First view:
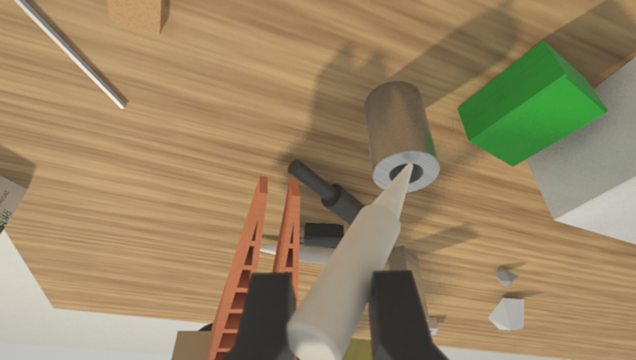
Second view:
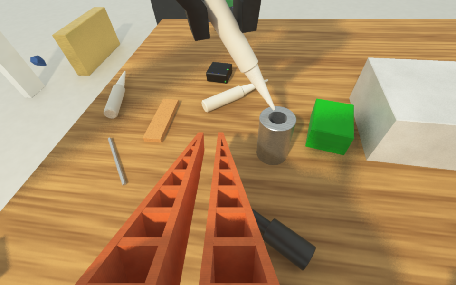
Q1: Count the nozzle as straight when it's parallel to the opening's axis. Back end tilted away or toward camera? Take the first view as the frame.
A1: toward
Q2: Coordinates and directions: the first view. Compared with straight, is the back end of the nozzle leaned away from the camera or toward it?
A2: Toward the camera
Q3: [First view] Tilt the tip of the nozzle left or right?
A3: Left
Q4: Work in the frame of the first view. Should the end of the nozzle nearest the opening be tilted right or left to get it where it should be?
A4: left
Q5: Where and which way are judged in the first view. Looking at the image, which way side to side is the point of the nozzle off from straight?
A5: Right
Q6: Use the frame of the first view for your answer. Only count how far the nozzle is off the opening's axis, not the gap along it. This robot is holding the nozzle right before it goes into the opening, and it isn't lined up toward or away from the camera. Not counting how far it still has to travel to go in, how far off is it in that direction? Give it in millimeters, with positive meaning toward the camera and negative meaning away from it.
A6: +8 mm
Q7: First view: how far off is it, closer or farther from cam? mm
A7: closer, 8 mm
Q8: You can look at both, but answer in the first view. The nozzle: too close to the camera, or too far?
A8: Too close
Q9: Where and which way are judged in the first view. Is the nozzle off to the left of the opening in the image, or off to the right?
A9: It's off to the right.
